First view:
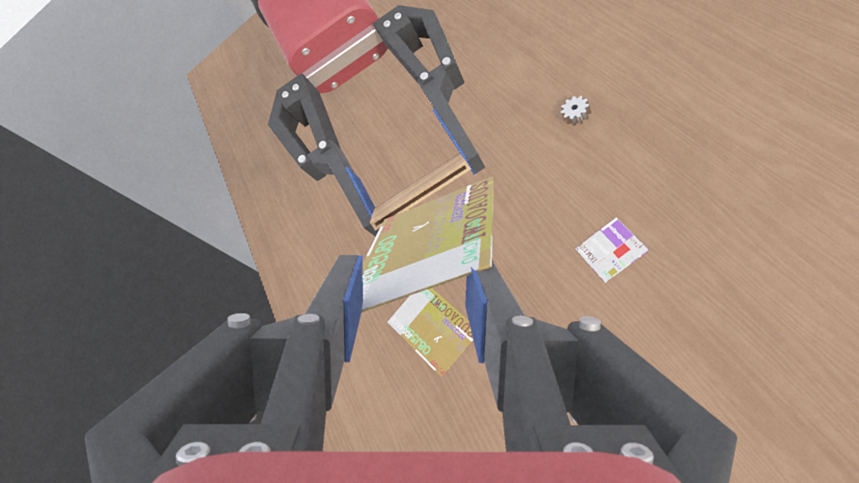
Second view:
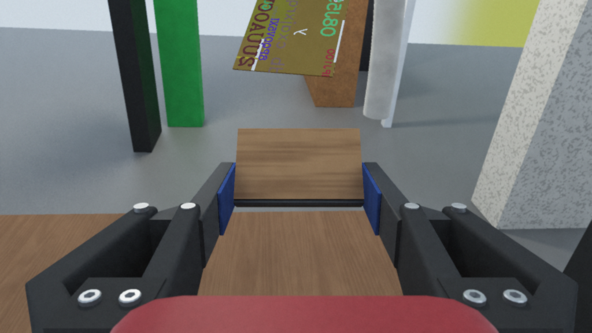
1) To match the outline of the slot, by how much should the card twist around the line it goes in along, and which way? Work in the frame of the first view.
Anticlockwise, 8°.
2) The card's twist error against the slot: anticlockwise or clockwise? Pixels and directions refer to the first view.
The twist error is clockwise.
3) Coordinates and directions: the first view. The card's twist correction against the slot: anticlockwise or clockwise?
The twist correction is anticlockwise.
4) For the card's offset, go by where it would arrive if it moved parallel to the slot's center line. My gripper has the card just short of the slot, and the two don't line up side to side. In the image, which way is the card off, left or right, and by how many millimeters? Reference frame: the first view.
Right, 7.7 mm
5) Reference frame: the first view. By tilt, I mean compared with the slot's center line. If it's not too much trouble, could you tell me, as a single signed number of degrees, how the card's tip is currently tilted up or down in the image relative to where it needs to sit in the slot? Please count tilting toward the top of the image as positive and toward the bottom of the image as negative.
+10°
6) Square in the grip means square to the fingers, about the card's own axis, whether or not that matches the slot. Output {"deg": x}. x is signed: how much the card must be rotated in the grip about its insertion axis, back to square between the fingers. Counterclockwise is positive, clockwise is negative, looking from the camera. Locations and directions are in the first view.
{"deg": -26}
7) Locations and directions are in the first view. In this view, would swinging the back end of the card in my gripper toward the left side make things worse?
Yes
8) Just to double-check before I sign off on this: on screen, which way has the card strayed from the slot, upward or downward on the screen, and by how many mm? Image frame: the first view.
Upward, 4.8 mm
